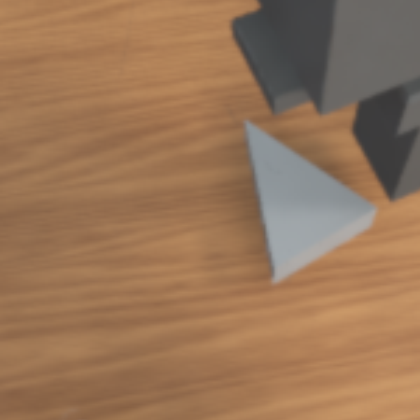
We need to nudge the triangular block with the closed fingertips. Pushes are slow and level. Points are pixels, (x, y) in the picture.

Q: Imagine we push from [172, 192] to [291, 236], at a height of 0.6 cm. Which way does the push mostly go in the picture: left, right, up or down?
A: right

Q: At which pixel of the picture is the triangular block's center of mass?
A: [297, 206]

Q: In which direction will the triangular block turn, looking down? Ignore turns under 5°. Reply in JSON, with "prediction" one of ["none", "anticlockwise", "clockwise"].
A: {"prediction": "anticlockwise"}
